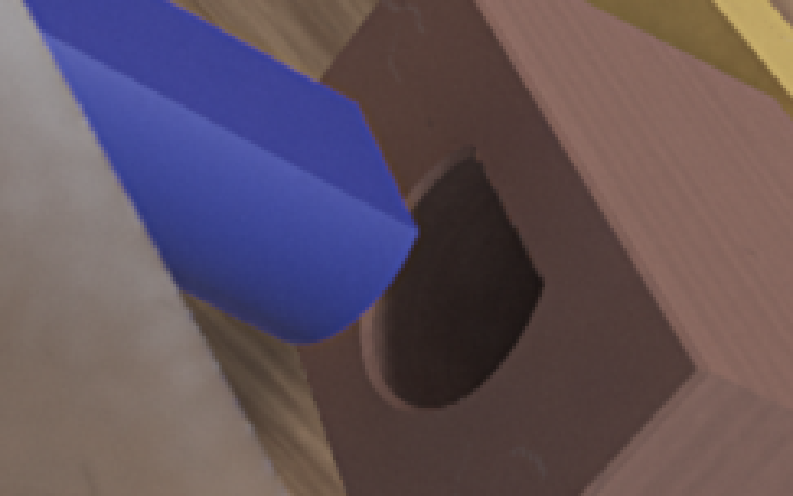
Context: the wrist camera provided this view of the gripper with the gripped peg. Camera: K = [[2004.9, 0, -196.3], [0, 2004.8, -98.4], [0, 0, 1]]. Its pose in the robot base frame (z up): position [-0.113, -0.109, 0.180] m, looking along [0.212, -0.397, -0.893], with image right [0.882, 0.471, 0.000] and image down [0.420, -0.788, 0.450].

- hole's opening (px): [452, 272]
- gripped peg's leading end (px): [337, 218]
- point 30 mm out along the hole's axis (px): [49, 83]
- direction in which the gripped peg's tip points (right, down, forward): [0.85, 0.45, 0.25]
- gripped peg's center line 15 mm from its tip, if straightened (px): [137, 124]
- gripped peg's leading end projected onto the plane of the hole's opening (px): [441, 267]

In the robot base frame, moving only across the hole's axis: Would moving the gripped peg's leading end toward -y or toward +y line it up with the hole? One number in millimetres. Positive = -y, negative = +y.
-1

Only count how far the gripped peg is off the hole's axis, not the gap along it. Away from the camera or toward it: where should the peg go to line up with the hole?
Toward it

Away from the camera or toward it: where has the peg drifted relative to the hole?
Away from it

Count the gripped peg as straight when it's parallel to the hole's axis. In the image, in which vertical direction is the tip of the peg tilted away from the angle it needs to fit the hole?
Down

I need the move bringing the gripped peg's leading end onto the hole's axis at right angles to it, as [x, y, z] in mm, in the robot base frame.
[0.0, 0.6, 1.3]

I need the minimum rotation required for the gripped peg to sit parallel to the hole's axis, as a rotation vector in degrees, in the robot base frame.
[0, -1, 3]
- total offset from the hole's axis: 1 mm
